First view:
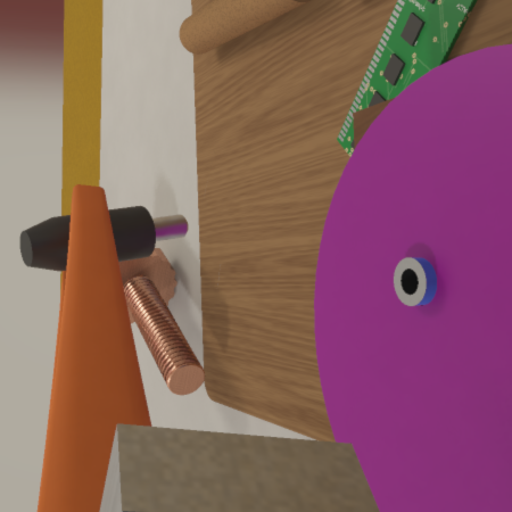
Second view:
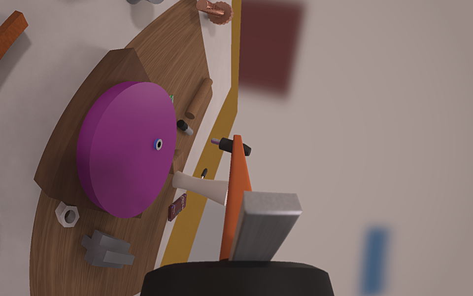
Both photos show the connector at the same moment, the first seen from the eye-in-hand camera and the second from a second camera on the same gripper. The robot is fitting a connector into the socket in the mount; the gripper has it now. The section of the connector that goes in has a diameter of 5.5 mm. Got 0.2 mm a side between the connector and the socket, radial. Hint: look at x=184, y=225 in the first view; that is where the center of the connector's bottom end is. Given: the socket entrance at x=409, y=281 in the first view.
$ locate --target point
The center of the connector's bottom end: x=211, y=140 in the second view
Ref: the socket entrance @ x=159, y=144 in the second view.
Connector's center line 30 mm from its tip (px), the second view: x=240, y=149
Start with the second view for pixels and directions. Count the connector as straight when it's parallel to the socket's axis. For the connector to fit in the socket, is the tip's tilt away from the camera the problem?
Yes
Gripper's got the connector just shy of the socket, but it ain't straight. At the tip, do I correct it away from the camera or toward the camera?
Toward
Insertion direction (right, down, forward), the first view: [0.97, -0.01, 0.26]
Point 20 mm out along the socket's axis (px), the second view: x=177, y=149
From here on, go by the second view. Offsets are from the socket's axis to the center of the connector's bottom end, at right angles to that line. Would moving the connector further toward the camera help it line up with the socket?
Yes
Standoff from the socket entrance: 0.044 m
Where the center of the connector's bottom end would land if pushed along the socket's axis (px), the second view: x=172, y=131
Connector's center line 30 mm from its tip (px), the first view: x=66, y=242
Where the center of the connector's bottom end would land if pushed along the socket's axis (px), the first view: x=347, y=224
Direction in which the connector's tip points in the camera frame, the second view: [-0.92, -0.28, 0.29]
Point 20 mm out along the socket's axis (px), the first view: x=329, y=284
